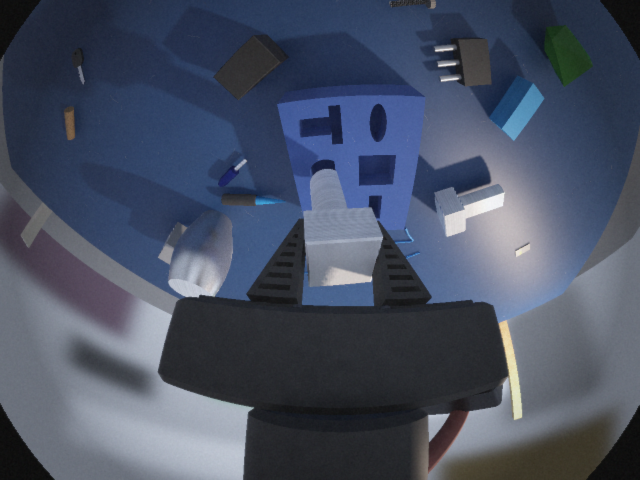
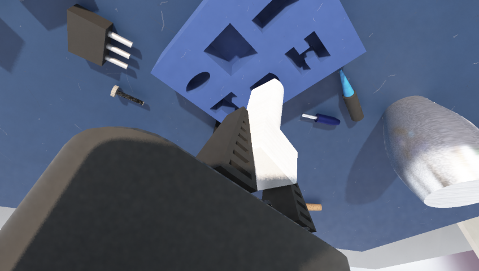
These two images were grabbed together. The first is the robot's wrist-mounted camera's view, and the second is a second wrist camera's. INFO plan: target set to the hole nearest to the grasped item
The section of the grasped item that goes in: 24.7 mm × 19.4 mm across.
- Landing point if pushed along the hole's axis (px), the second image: (267, 83)
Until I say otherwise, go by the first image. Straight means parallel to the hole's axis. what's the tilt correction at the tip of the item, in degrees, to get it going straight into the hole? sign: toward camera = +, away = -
+6°
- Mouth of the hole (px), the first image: (326, 173)
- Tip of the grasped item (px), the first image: (326, 183)
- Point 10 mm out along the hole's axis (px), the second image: (265, 93)
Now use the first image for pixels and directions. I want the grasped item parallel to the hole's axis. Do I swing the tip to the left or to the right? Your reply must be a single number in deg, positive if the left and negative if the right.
-7
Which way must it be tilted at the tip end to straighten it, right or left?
right
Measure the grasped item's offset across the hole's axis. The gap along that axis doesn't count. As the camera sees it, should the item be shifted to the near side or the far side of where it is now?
the near side
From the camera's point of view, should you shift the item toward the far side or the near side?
The near side
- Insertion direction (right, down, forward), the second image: [0.04, -0.76, 0.65]
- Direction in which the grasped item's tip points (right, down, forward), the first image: [-0.08, -0.68, 0.73]
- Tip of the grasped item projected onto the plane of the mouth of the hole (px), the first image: (326, 176)
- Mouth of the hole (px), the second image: (264, 85)
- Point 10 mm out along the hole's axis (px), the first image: (325, 181)
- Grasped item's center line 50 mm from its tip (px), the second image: (258, 138)
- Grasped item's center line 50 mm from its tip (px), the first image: (335, 229)
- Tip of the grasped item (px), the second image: (267, 91)
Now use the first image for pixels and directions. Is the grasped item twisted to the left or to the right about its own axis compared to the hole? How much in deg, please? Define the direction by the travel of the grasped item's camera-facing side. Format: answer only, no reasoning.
Right, 6 deg
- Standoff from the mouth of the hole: 10 mm
